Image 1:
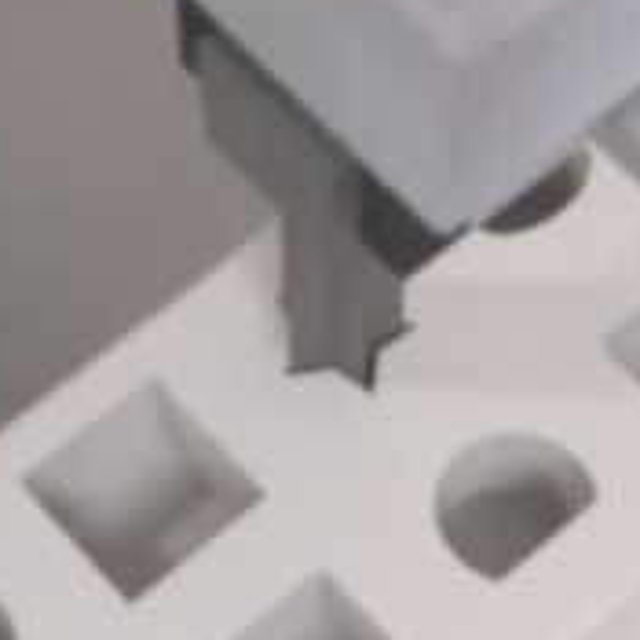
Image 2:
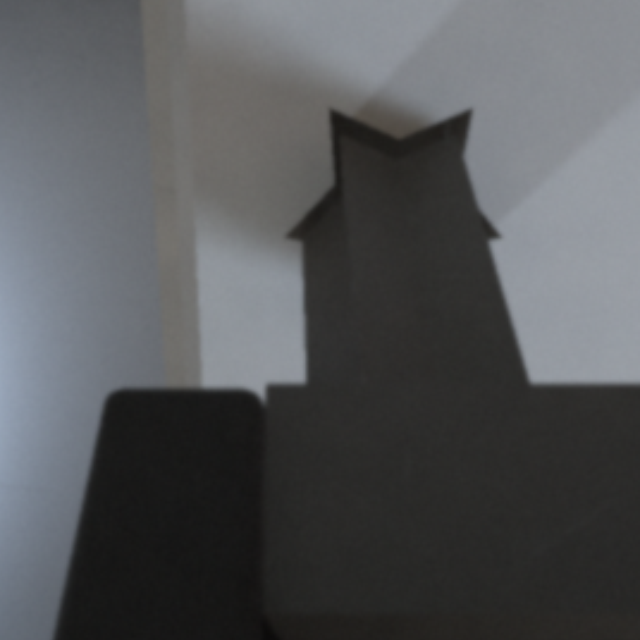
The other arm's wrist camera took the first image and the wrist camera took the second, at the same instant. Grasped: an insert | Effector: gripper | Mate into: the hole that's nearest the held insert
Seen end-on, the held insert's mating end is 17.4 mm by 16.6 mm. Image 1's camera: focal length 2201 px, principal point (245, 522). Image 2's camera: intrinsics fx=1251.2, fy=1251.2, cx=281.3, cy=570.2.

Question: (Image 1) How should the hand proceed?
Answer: It's lined up and straight, so push it straight in.
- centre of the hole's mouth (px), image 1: (342, 331)
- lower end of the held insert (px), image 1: (338, 332)
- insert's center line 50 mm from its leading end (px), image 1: (340, 145)
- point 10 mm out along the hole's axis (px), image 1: (344, 297)
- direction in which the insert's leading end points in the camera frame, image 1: [0.03, 0.37, 0.93]
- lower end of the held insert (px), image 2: (393, 211)
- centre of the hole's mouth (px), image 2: (395, 203)
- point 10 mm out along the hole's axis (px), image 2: (403, 247)
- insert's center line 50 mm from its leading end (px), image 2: (448, 536)
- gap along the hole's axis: 0.4 mm
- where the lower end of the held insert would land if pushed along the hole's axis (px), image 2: (393, 209)
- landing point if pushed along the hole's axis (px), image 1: (338, 333)
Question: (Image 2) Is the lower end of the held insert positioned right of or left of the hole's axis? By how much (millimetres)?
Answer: left, 0.3 mm
